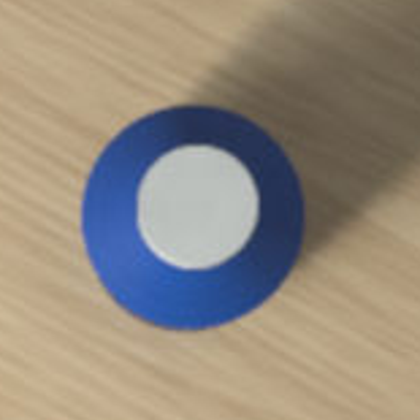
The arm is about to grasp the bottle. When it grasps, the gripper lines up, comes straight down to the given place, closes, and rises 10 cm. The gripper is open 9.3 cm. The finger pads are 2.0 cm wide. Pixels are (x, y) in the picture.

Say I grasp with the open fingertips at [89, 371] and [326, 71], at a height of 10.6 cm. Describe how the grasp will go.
It's held firmly, and lifts cleanly.
